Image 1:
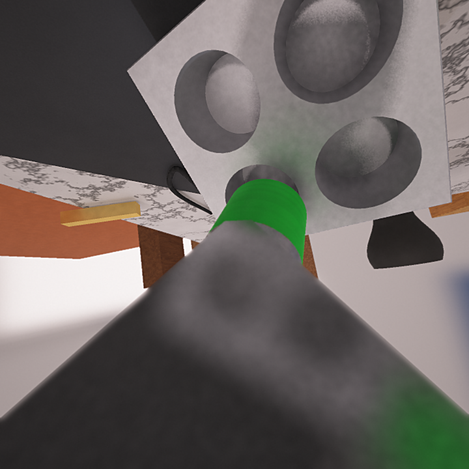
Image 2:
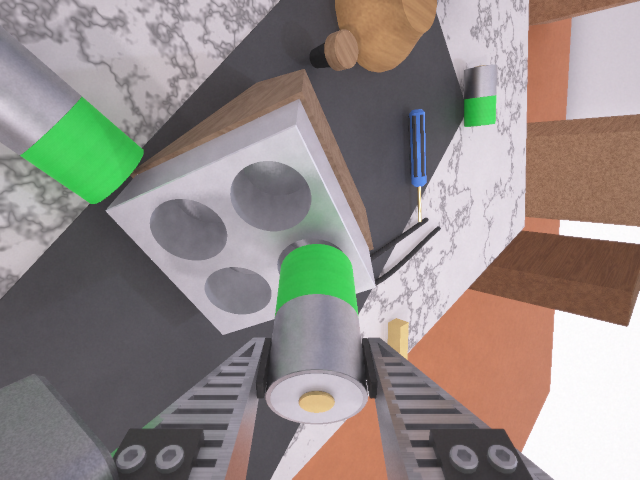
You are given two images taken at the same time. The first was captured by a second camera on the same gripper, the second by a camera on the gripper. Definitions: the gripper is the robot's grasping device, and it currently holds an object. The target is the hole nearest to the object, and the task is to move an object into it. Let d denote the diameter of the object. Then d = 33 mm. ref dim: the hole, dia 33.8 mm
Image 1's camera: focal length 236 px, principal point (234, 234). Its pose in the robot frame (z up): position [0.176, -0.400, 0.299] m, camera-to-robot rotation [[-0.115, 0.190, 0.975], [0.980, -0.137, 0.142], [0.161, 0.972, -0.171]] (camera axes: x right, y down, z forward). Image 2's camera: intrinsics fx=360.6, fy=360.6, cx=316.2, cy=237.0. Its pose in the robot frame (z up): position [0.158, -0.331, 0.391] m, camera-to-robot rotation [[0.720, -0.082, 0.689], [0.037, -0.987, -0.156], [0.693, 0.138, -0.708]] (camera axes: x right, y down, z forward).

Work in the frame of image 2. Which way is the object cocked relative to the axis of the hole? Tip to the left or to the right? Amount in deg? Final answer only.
0°
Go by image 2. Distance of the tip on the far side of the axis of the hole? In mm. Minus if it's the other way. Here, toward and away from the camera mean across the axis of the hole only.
-4
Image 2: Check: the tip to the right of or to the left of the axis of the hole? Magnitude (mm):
2 mm right
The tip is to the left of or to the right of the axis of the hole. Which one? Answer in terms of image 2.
right
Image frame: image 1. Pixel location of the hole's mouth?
(260, 201)
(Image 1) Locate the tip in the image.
(266, 215)
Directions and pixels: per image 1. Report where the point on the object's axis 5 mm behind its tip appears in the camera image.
(263, 221)
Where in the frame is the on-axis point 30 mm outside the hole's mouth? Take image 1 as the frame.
(244, 242)
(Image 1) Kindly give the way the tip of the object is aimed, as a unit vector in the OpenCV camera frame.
[0.28, -0.58, 0.76]
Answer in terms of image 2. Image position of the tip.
(316, 271)
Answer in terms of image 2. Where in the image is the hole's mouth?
(312, 266)
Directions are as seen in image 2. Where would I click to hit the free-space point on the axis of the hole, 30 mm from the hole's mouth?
(311, 314)
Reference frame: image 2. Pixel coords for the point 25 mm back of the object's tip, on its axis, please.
(316, 314)
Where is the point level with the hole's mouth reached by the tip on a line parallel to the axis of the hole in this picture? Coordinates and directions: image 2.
(316, 260)
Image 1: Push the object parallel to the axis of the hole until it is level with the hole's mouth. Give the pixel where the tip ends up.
(269, 206)
